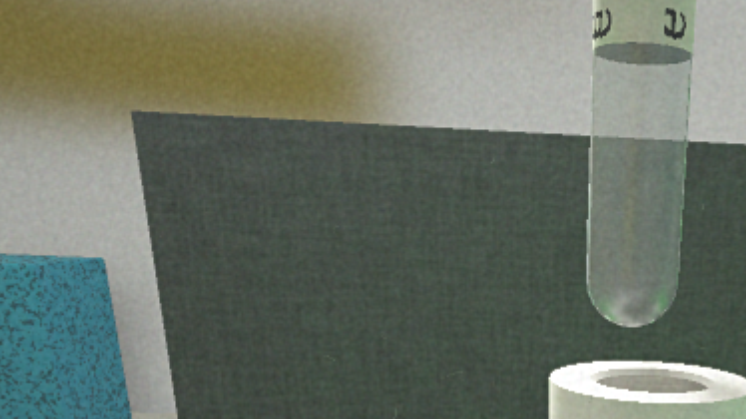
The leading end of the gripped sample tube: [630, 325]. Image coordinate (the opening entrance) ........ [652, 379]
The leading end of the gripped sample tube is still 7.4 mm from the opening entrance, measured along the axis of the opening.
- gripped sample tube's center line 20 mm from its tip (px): [635, 212]
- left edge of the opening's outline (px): [596, 376]
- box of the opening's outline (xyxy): [595, 368, 708, 391]
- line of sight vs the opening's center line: 79°
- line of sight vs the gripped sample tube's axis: 83°
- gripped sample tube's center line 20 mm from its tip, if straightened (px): [635, 212]
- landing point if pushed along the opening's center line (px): [628, 365]
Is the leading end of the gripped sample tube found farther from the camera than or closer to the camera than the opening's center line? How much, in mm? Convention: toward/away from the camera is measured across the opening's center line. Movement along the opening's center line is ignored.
12.8 mm farther
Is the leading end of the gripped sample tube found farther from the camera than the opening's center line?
yes
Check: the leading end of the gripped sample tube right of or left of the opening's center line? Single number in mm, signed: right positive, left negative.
-4.4
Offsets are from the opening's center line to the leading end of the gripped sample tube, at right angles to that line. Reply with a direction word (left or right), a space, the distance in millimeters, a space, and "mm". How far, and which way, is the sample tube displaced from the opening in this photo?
left 4.4 mm
